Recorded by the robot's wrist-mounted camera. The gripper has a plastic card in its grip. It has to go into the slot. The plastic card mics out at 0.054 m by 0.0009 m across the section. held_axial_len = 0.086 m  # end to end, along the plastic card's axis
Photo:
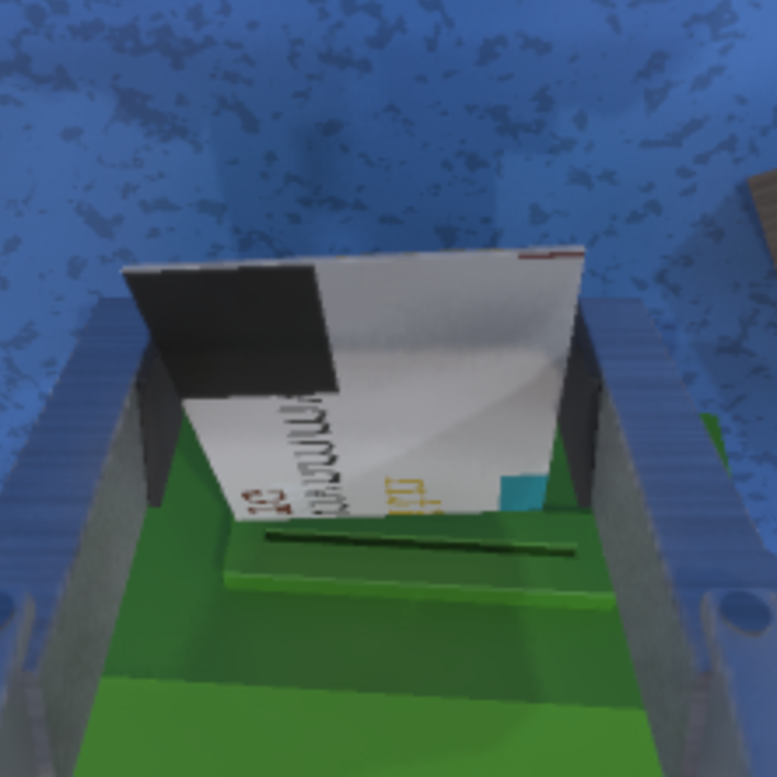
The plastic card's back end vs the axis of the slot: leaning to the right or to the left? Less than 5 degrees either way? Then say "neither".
neither
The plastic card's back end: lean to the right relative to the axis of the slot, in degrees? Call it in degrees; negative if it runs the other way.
-2
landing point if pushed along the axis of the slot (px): x=388, y=525
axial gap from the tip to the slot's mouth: 4.0 mm
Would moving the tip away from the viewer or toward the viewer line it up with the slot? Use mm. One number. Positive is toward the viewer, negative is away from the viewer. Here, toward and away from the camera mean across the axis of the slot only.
3.2
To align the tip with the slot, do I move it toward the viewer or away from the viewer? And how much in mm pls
3.2 mm toward
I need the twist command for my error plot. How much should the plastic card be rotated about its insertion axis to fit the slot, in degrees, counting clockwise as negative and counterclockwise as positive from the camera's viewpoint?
-4°
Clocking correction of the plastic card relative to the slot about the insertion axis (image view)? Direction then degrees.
CW 4 deg
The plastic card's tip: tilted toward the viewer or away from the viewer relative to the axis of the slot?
away
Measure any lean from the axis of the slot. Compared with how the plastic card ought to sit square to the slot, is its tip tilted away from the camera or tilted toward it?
Away from the camera
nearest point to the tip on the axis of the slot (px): x=419, y=530
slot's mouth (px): x=419, y=543
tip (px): x=388, y=512
